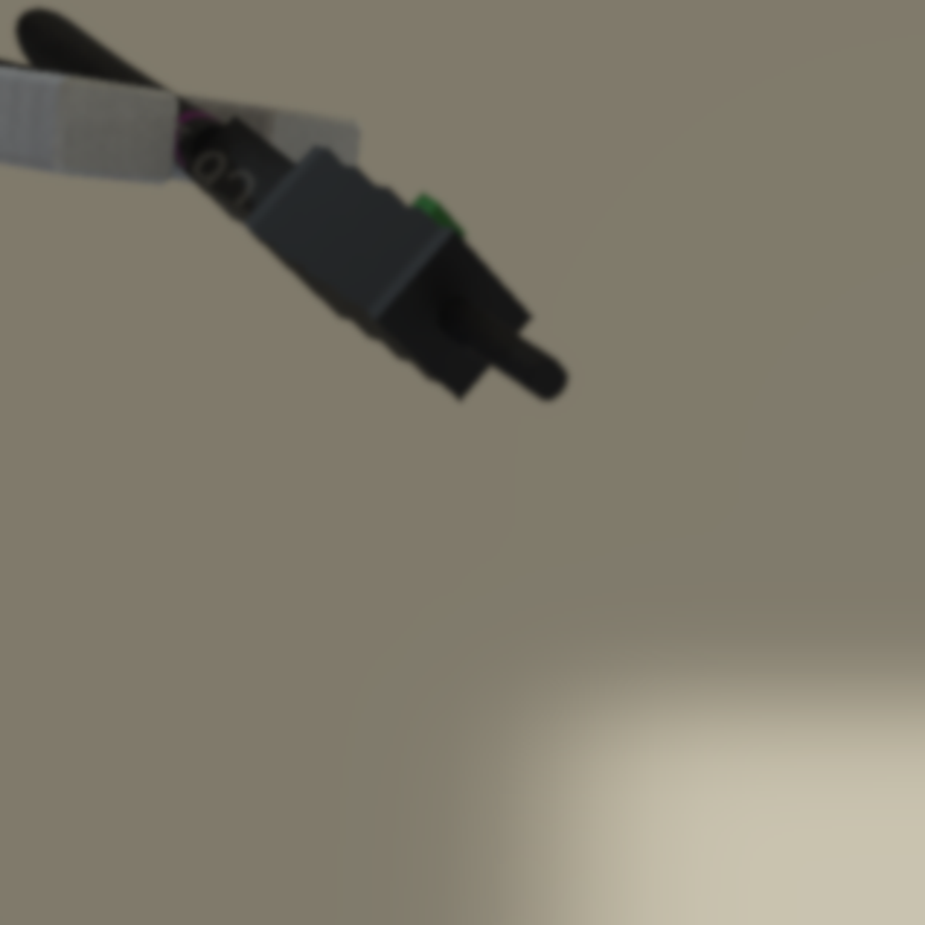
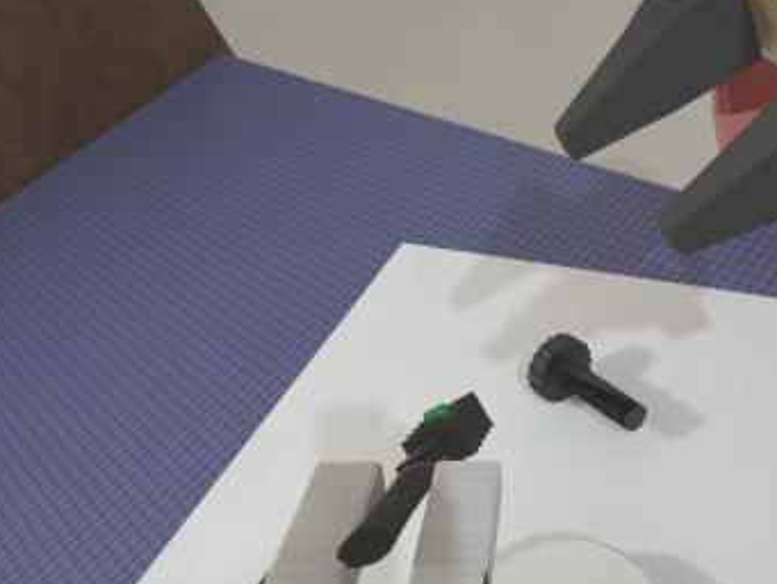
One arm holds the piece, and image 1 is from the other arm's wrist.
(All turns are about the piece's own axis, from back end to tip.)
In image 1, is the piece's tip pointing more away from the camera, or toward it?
Toward
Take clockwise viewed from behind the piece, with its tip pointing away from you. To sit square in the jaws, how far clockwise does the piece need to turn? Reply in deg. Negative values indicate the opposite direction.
30
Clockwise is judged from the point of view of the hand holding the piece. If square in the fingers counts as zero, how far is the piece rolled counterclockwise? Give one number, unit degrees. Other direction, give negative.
30
